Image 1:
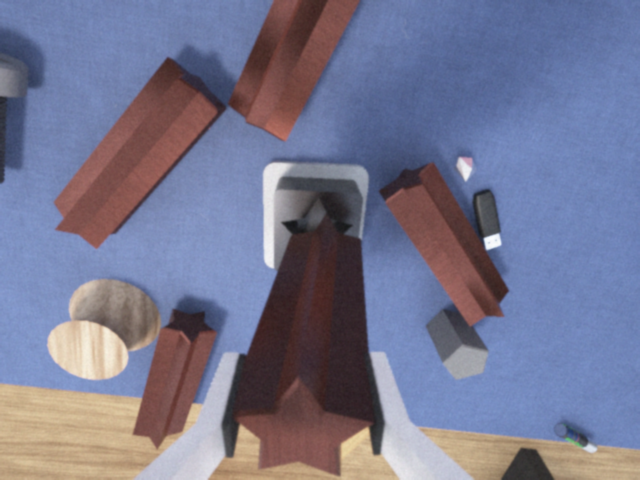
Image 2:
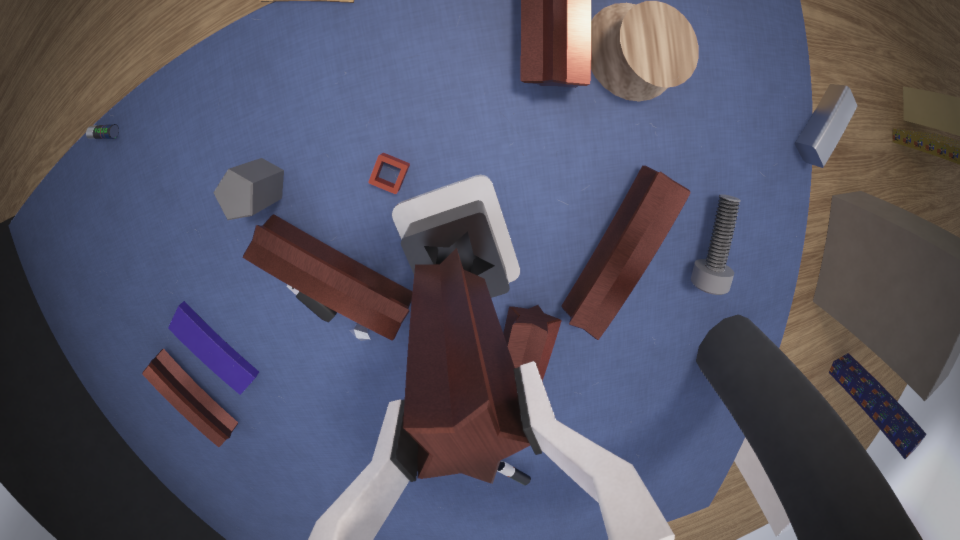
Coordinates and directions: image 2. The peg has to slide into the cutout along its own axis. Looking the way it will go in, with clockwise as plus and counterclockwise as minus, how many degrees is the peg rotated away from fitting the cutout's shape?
-2°

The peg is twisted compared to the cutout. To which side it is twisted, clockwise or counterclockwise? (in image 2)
Counterclockwise

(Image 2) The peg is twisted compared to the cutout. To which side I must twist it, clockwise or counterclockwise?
Clockwise

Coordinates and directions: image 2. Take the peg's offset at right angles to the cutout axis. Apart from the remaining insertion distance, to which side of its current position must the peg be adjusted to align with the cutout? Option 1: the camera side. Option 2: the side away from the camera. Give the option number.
1

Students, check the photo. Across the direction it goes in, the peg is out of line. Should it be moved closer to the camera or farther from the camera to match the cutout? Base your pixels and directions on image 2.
Closer

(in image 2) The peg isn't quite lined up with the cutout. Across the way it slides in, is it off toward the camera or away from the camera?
away

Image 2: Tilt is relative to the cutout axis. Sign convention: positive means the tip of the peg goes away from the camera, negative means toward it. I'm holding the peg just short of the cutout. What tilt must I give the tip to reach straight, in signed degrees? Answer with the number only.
-3

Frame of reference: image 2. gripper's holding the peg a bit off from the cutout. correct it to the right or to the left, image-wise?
to the right

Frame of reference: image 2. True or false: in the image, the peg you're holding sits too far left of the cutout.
True

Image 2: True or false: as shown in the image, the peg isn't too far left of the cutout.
False

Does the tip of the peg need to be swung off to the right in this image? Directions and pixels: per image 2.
Yes.

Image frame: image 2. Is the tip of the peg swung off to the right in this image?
No.
